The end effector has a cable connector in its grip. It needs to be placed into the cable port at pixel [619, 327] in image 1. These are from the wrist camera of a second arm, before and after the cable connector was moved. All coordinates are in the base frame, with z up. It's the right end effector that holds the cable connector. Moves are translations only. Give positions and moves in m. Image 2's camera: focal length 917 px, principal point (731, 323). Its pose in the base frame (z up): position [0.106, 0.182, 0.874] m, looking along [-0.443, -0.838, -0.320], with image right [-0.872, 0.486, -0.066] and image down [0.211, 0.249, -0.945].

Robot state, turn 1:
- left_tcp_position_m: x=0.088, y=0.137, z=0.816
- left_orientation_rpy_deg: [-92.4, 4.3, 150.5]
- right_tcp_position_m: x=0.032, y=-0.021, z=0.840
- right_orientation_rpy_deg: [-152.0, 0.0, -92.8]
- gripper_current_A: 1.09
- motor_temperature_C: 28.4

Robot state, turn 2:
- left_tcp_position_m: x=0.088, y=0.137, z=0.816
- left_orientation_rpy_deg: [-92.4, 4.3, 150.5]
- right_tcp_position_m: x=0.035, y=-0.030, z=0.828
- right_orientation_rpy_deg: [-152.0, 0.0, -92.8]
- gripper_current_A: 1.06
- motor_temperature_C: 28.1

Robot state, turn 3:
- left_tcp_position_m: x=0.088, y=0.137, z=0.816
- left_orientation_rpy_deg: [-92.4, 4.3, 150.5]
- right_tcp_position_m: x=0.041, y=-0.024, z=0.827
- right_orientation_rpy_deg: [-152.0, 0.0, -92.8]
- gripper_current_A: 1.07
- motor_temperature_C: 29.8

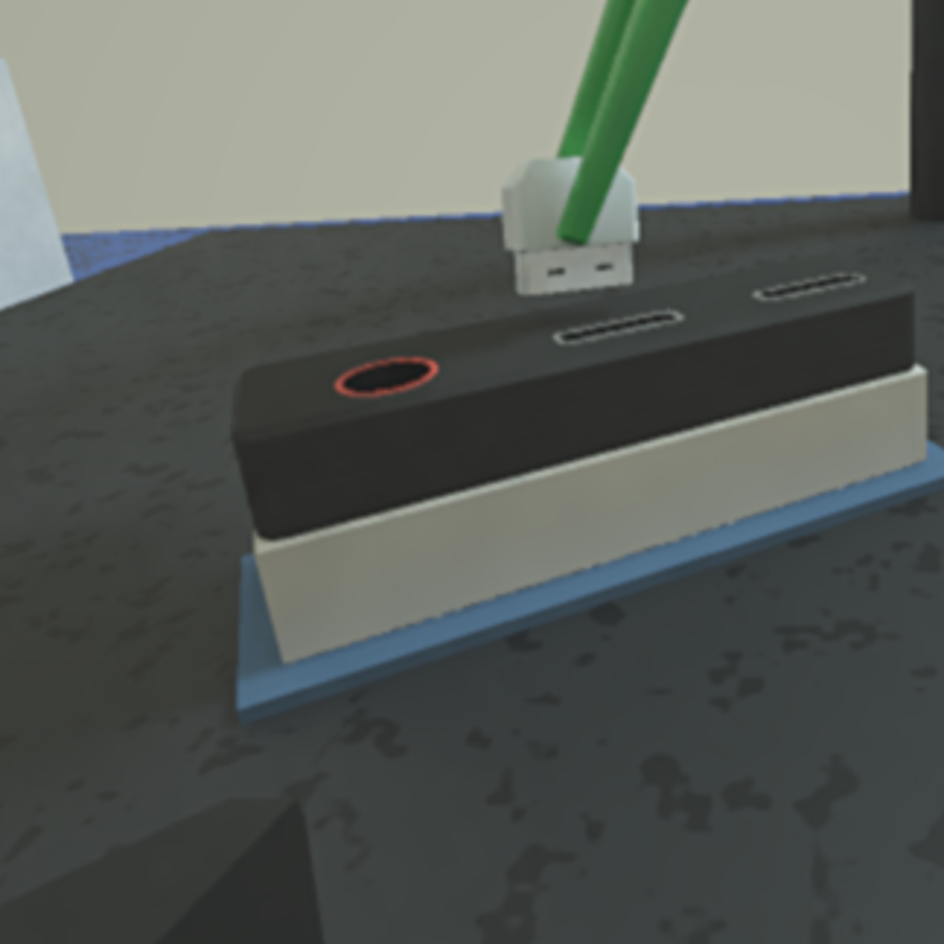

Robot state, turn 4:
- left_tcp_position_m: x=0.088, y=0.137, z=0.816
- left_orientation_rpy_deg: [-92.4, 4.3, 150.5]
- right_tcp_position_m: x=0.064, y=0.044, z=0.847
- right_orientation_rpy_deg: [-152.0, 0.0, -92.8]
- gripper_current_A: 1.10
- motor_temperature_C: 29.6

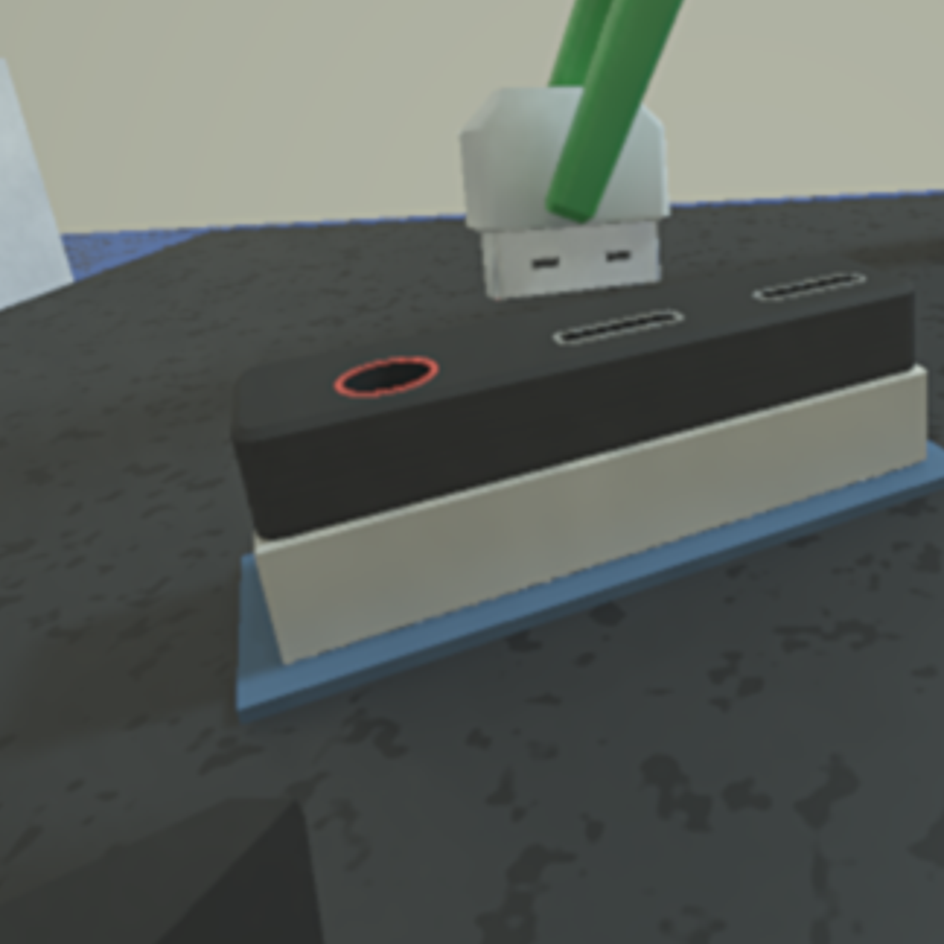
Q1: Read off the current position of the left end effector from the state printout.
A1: x=0.088, y=0.137, z=0.816
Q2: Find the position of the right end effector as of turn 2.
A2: x=0.035, y=-0.030, z=0.828
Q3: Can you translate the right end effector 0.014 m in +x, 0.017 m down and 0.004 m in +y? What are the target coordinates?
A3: x=0.078, y=0.048, z=0.830
